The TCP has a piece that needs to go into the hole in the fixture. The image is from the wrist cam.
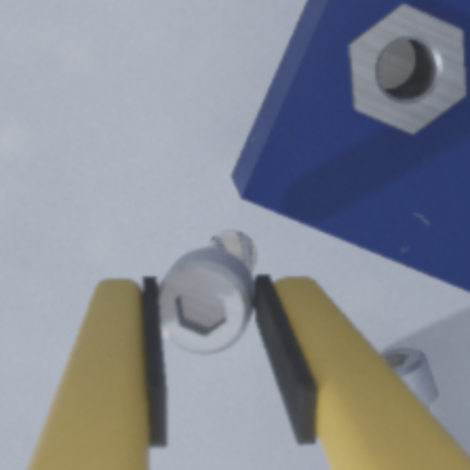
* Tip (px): [231, 254]
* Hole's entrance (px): [408, 70]
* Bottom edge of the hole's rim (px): [406, 99]
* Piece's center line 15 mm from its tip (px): [217, 280]
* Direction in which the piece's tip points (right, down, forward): [0.17, -0.28, 0.94]
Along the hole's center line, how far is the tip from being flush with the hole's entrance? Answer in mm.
Unclear when looking along the axis: probably 3 to 23 mm. A look from the side would help.
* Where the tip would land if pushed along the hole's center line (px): [228, 245]
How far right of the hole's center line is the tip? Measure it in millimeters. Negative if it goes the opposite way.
-26.3
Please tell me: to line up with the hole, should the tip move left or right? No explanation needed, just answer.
Right
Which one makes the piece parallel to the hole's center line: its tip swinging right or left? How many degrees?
12° left
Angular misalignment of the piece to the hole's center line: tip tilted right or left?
Right
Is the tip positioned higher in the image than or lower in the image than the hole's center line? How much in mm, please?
26.3 mm lower
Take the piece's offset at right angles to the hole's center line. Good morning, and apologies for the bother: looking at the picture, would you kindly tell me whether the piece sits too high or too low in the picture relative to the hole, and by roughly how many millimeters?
Too low, by 26.3 mm
